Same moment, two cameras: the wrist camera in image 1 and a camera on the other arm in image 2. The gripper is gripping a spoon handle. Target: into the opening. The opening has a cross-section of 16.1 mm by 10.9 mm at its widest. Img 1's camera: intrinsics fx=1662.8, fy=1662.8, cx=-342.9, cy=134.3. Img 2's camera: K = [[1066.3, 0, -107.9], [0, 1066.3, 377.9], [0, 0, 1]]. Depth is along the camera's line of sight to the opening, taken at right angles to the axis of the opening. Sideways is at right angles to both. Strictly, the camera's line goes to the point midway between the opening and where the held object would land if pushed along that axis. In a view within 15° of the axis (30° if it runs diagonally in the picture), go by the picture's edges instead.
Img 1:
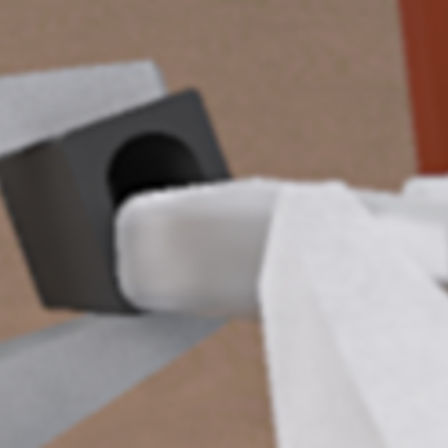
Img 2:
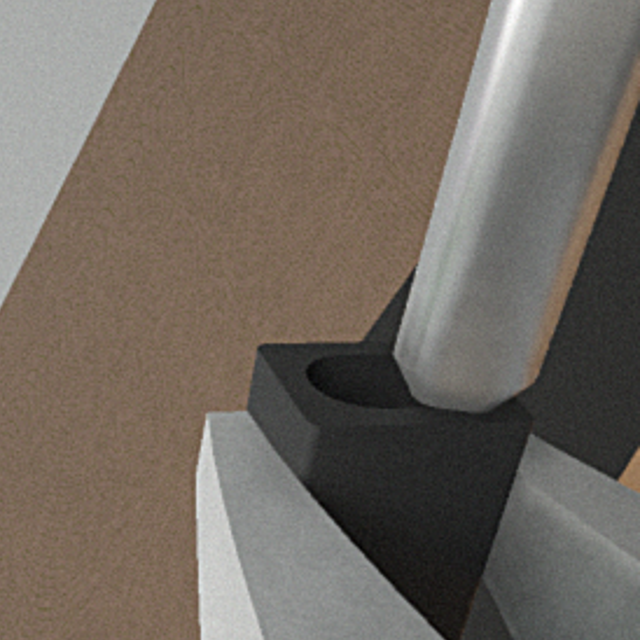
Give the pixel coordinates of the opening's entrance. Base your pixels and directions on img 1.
(162, 201)
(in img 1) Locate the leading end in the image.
(142, 252)
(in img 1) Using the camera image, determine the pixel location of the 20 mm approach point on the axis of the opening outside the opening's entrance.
(224, 192)
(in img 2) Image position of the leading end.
(452, 398)
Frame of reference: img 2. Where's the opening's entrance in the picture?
(387, 380)
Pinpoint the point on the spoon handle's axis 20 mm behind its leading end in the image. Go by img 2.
(514, 208)
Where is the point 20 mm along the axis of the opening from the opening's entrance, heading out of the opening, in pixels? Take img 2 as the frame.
(435, 191)
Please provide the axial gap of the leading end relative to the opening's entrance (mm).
0.3 mm
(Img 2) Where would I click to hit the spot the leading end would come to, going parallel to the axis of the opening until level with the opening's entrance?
(452, 400)
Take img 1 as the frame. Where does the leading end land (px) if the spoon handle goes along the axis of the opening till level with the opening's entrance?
(141, 252)
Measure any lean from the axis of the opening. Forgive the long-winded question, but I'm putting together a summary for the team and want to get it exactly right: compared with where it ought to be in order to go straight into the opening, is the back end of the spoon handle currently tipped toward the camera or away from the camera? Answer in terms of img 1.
Toward
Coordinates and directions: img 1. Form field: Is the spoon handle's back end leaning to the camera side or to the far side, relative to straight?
The back end leans 3° to the camera side.
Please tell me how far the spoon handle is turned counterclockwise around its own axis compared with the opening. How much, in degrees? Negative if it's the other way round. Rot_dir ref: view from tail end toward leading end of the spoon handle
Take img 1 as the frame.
-17
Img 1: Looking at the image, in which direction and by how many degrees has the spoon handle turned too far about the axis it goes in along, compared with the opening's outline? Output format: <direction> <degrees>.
clockwise 17
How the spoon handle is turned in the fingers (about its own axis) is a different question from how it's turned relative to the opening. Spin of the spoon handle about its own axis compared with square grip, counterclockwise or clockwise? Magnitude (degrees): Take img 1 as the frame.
0°
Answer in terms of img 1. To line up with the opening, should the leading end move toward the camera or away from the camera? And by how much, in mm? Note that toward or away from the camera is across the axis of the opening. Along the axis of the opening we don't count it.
away, 3.1 mm
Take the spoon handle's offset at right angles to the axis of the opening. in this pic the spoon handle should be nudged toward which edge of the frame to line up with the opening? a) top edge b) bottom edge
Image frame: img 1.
a
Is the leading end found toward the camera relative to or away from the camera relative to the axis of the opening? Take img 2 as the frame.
toward
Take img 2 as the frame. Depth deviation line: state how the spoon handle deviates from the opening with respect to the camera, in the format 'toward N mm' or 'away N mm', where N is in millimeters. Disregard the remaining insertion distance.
toward 1.3 mm
